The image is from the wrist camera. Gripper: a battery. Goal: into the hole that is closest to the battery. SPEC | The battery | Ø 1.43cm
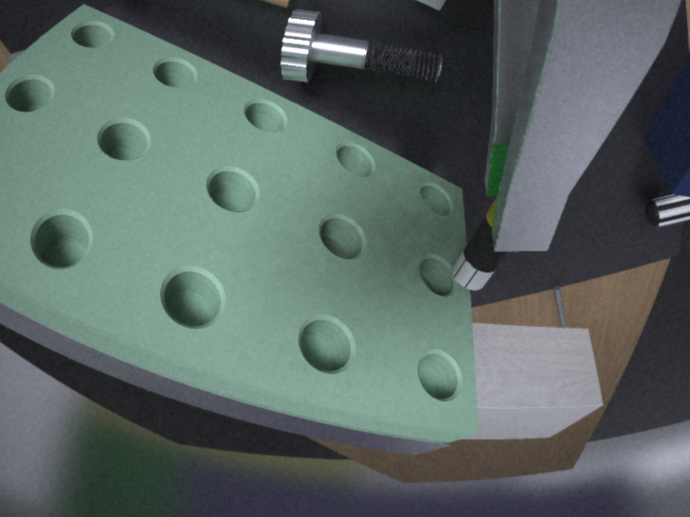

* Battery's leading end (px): [468, 276]
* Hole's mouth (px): [438, 275]
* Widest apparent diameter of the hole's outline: 42 px
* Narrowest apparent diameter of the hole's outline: 28 px
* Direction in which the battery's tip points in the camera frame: [-0.38, 0.72, 0.58]
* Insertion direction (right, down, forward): [-0.57, 0.55, 0.61]
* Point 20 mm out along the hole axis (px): [472, 248]
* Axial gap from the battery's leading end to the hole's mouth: 2.8 mm
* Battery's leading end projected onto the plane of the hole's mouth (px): [463, 279]
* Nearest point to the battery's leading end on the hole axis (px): [443, 271]
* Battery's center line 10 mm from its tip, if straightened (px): [484, 264]

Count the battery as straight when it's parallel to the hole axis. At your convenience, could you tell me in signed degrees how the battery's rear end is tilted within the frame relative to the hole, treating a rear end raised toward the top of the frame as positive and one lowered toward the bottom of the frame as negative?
+15°

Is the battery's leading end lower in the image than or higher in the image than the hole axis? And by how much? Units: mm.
7.2 mm lower

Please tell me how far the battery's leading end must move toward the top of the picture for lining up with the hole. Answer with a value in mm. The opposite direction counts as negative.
7.2

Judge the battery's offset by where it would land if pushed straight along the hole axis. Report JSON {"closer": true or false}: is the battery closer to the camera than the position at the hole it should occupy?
{"closer": false}
